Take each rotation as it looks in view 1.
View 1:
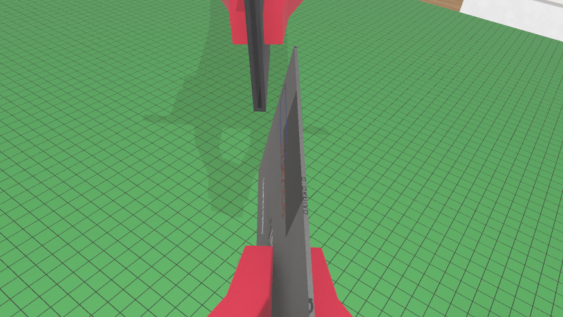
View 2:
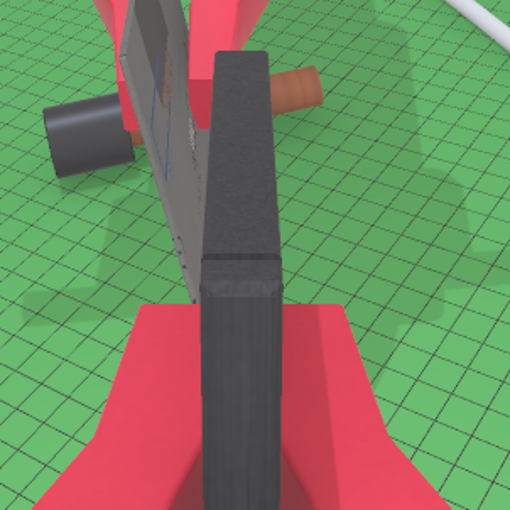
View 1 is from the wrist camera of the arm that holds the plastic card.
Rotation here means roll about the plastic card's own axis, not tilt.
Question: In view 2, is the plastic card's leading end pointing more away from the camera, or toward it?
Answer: toward
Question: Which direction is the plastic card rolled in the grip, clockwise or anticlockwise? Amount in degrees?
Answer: clockwise, 12.0°
